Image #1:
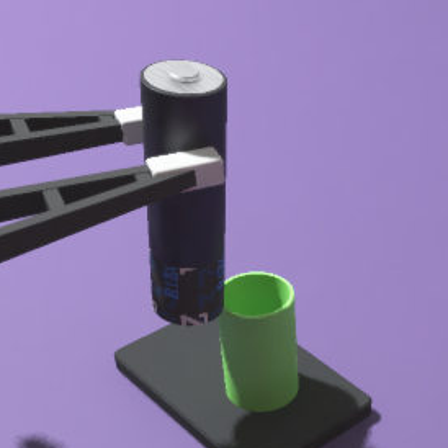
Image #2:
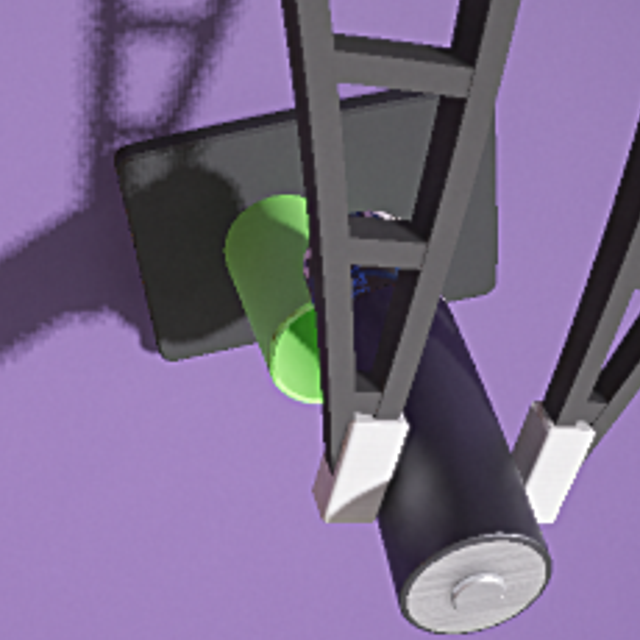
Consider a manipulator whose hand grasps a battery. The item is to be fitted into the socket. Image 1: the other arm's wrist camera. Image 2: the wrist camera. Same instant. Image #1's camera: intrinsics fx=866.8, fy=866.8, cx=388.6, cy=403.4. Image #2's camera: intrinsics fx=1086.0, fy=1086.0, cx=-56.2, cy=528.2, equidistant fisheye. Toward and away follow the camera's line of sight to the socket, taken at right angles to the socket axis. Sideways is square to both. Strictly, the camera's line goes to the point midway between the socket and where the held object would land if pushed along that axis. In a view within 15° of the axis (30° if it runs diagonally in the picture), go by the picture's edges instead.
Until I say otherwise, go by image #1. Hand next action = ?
Swing the battery's rear end 6 degrees to the left, pivoting on its tip. Shift the battery 20.2 mm to the right and 5.4 mm further from the camera. Then push it straight in.
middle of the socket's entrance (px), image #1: (255, 293)
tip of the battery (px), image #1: (188, 304)
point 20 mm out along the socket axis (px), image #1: (250, 238)
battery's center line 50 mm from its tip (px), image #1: (185, 151)
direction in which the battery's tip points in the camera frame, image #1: [-0.14, 0.72, 0.68]
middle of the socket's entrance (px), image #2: (331, 352)
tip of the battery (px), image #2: (361, 260)
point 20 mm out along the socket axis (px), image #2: (362, 421)
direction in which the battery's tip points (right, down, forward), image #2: [0.05, -0.76, 0.65]
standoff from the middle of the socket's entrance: 2.0 mm
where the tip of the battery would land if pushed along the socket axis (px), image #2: (357, 254)
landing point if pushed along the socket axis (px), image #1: (189, 310)
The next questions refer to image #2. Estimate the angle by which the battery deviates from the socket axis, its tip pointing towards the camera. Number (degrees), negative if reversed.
2
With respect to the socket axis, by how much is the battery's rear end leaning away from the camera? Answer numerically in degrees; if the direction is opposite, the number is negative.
2
